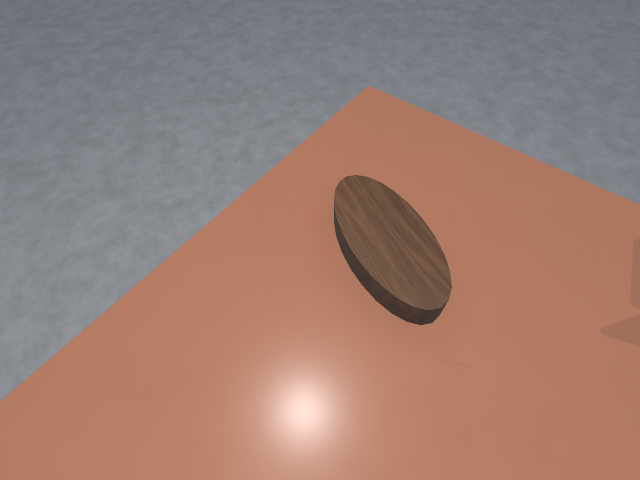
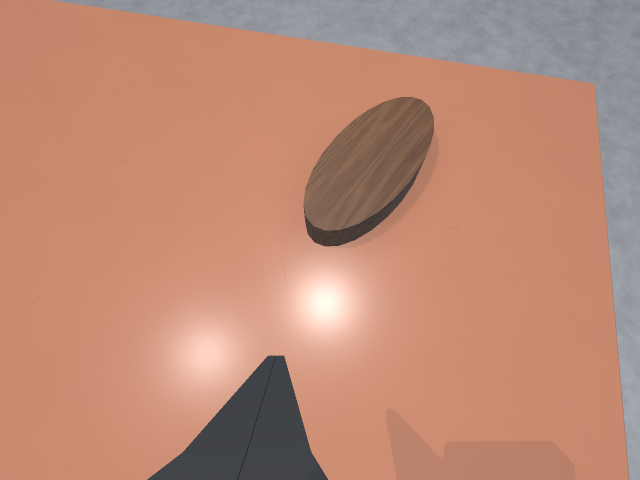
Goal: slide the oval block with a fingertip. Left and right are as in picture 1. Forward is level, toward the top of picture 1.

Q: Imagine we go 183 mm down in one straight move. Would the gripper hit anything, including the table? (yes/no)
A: yes
